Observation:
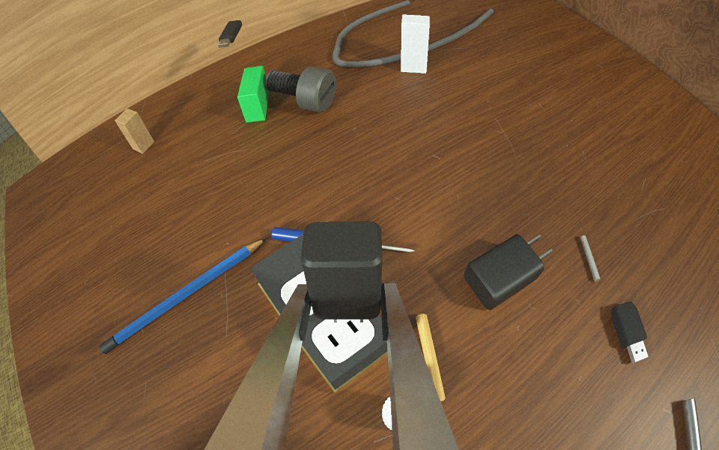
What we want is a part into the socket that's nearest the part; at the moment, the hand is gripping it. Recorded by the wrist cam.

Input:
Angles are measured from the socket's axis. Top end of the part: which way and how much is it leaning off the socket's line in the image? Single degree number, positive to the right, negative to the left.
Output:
4°
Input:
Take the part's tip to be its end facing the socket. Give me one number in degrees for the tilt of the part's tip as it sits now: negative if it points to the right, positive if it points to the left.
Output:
+4°
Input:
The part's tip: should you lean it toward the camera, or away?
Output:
away
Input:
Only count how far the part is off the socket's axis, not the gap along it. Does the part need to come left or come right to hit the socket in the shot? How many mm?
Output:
Left, 5.0 mm
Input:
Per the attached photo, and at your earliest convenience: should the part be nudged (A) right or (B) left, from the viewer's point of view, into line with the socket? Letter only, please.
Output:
B
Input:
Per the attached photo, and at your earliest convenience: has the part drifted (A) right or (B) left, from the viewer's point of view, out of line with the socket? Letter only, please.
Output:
A
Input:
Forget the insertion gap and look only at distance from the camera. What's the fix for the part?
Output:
Move it toward the camera.
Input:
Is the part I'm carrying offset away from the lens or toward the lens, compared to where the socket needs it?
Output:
It's offset away from the lens.
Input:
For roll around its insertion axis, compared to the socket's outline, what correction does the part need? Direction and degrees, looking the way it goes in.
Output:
Counterclockwise 37°
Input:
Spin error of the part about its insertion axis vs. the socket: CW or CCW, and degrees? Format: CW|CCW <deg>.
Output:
CW 37
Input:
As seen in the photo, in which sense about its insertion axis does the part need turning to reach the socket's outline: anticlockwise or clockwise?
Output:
anticlockwise
